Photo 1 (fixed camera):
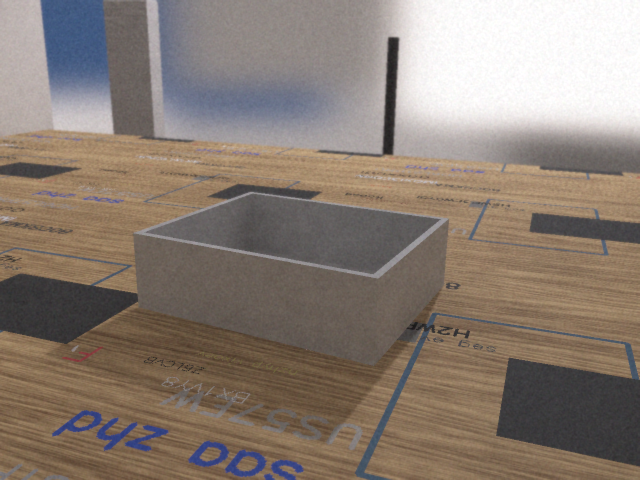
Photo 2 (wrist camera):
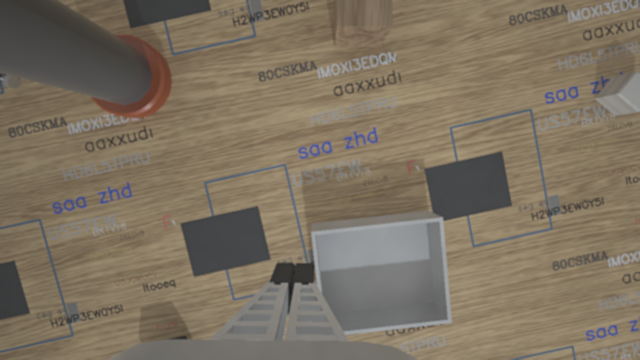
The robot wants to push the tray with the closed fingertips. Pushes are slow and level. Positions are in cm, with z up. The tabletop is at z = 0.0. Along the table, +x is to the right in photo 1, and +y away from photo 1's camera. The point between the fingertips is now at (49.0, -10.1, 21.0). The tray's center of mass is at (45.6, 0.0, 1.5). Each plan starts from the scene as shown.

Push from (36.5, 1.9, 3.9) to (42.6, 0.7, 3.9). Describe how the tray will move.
It slides along with almost no turn.

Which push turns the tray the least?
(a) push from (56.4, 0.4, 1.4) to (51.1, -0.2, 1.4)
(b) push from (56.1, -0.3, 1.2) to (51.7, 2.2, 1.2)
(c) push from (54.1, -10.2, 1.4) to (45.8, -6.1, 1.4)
(a)

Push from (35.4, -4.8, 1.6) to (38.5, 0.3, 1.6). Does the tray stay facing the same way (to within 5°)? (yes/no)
no
